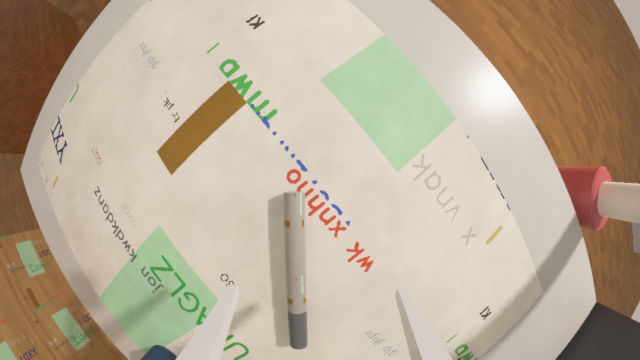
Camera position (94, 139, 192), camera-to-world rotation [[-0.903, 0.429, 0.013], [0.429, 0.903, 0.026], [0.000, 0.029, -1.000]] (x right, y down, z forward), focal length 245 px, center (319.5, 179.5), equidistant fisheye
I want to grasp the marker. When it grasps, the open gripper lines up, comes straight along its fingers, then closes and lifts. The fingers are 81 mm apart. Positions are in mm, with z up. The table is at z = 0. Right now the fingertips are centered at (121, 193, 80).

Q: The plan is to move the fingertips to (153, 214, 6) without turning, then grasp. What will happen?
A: It's held firmly, and lifts cleanly.
